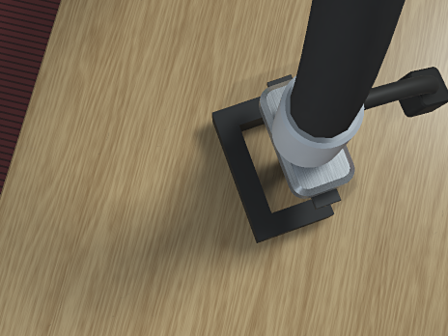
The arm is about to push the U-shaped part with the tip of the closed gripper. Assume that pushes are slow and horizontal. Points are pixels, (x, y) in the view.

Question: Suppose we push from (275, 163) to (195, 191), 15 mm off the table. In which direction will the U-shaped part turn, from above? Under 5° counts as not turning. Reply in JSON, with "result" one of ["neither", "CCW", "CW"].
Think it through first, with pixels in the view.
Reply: In the view, it goes mostly left.
The center of mass is at (261, 169).
The push's line passes through the center of mass.
Pushing left, through the center of mass, slides it with almost no turn.
Answer: {"result": "neither"}
